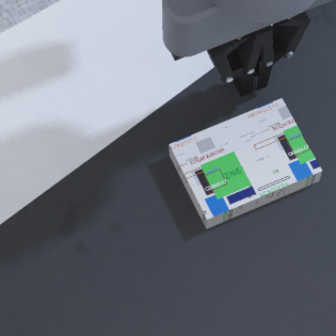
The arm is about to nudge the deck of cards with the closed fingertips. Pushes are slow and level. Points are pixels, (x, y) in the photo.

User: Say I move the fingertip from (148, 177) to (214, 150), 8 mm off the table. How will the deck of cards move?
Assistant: It slides, and turns clockwise by about 10° (seen from above).
